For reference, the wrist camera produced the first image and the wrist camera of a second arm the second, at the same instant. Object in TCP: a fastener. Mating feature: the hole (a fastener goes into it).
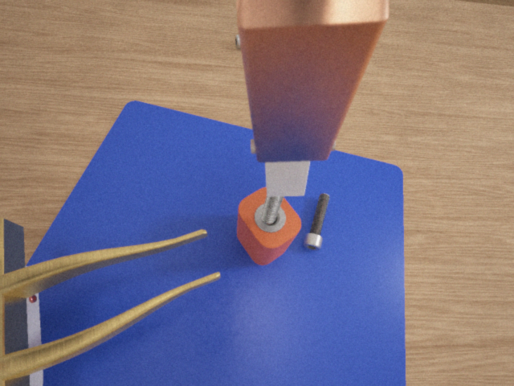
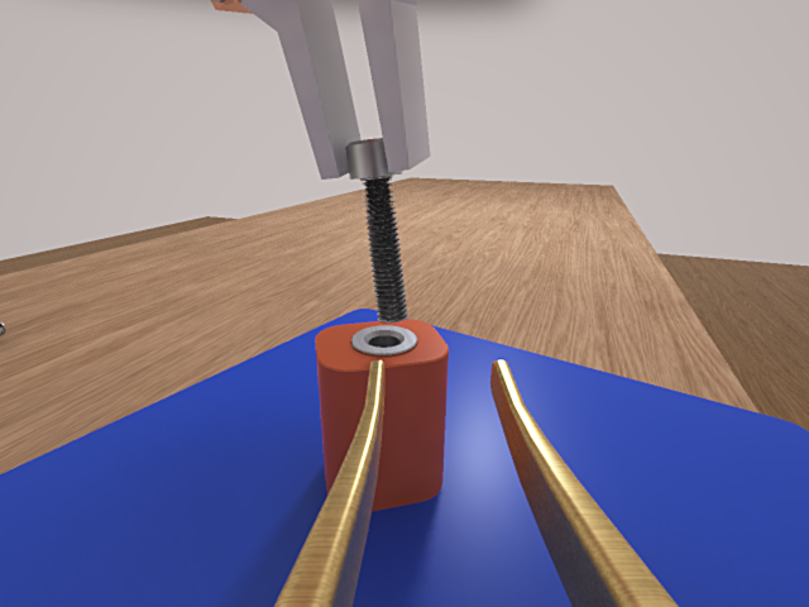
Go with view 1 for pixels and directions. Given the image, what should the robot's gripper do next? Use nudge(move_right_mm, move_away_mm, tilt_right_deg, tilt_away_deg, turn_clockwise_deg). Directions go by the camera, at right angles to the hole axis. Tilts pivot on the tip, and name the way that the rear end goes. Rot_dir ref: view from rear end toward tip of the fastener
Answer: nudge(1.2, 4.9, 0, -8, 0)
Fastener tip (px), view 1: x=268, y=217
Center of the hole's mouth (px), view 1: x=270, y=216
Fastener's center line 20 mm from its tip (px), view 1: x=273, y=201
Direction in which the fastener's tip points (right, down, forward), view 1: [-0.14, 0.54, 0.83]
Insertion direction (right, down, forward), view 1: [-0.10, 0.42, 0.90]
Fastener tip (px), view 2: x=392, y=318
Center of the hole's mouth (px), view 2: x=384, y=338
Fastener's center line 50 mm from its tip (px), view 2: x=373, y=154
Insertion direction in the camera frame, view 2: [-0.01, 0.93, 0.36]
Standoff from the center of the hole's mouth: 8.9 mm
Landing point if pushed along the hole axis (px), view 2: x=393, y=343
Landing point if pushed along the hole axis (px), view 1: x=266, y=222
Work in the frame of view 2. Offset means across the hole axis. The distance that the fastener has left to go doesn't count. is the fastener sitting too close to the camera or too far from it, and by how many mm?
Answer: too close to the camera, 4.2 mm
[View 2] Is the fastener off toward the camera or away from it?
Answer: toward
